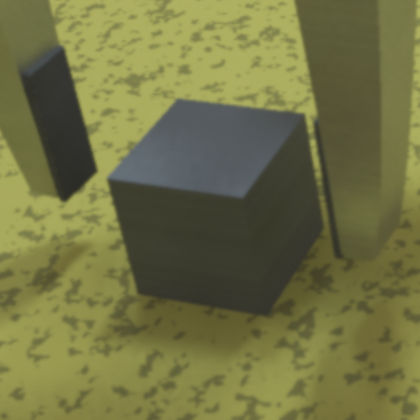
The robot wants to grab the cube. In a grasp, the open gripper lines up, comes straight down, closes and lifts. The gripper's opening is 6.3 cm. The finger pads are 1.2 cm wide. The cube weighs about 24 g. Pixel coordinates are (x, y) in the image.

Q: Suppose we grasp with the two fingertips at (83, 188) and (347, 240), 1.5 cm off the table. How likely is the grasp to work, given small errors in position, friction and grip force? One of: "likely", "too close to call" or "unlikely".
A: likely
